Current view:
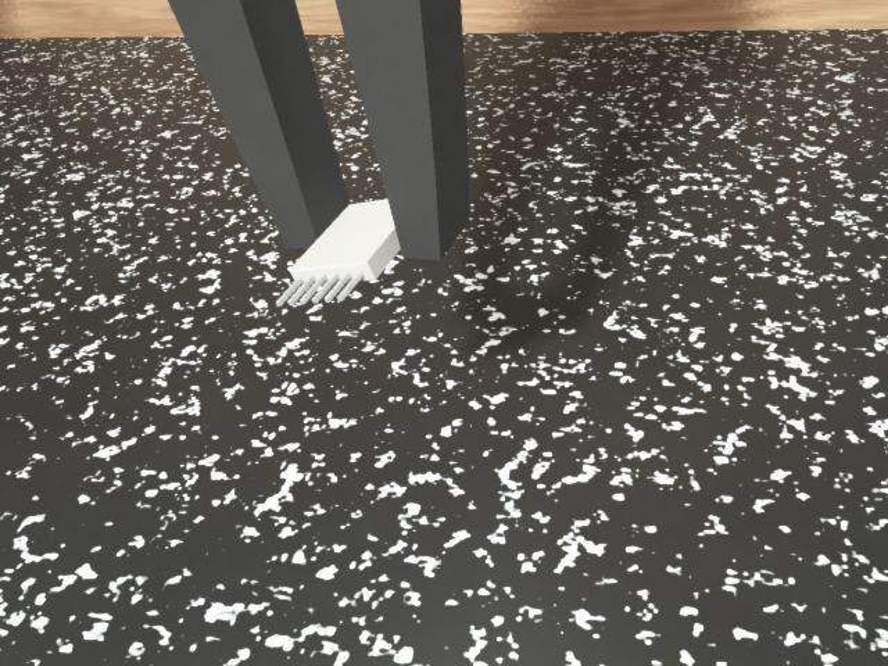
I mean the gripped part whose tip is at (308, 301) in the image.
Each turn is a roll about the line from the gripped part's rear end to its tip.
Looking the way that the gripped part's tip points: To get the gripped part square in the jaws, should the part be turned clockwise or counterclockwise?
Counterclockwise
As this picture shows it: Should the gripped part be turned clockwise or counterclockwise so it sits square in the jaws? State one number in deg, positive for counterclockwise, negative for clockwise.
-11
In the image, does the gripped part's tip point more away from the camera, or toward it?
Toward
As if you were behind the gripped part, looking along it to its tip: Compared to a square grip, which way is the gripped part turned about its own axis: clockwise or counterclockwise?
Clockwise
